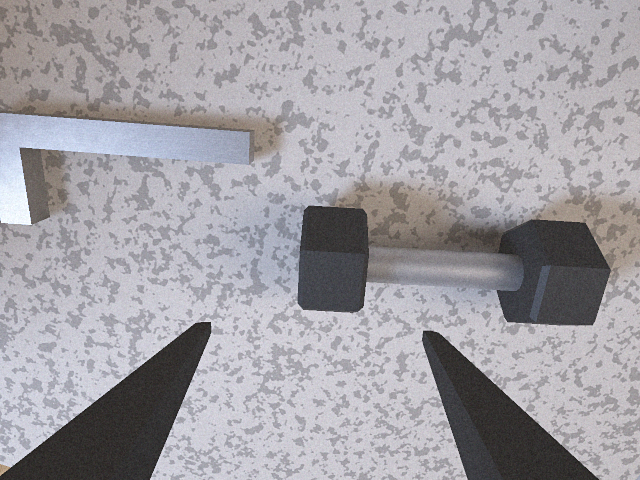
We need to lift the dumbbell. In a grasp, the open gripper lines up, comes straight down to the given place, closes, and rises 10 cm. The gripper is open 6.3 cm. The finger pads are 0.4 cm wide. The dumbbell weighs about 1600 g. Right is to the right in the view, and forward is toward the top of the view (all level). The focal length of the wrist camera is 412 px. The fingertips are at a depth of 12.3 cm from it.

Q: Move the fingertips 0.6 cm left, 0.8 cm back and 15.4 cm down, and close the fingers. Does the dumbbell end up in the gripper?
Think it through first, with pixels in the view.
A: Open fingertips: (265, 215) and (360, 219)
Their height above the table: 2.0 cm
Way in: a finger hits the dumbbell at (364, 235).
Answer: No.

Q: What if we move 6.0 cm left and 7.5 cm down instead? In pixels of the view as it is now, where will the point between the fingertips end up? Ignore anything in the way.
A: (192, 246)

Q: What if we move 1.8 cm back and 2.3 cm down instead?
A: (318, 341)

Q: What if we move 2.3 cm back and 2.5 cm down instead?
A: (318, 350)

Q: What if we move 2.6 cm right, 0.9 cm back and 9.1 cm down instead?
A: (372, 252)
